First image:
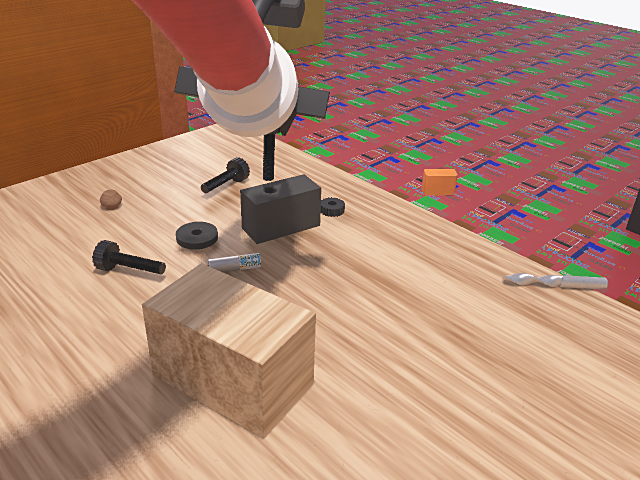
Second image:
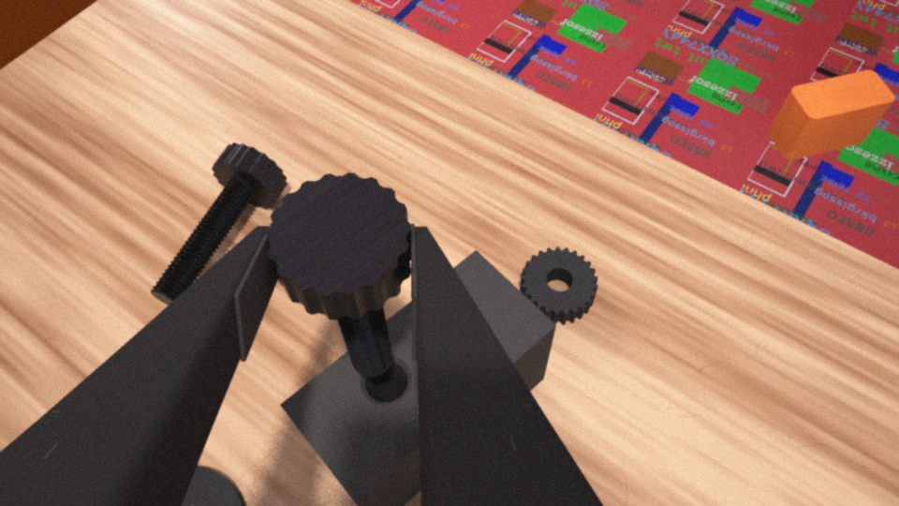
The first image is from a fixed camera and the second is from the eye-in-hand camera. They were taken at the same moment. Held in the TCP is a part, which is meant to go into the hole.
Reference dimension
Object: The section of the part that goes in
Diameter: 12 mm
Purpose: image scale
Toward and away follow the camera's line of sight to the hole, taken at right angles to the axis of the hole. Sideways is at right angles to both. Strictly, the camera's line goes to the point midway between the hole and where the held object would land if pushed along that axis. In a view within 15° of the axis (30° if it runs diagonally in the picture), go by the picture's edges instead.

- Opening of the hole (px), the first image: (270, 189)
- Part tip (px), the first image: (268, 178)
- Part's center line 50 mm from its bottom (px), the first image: (269, 134)
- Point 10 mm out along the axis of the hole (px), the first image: (270, 181)
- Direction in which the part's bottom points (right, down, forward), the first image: [-0.07, 0.84, 0.54]
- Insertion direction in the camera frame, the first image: [-0.03, 0.84, 0.54]
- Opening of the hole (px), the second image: (385, 380)
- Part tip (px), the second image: (371, 357)
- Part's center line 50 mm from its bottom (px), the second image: (349, 271)
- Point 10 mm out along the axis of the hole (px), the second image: (381, 367)
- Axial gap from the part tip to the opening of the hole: 1.13 cm
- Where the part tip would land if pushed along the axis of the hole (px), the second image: (377, 371)
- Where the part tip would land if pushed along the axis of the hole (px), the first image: (268, 188)
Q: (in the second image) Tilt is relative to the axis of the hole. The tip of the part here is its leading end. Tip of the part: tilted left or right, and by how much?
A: Left by 2°
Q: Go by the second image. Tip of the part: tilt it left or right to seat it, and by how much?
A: Right by 2°
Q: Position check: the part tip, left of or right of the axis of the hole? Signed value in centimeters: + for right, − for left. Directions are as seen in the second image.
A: -0.16
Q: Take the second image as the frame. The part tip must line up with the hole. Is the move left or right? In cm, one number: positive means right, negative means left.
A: 0.16
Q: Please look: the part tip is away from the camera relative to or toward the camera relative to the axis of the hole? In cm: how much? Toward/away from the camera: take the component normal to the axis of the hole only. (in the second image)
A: Away, 0.34 cm
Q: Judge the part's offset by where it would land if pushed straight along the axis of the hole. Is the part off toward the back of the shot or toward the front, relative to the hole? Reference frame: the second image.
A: Toward the back
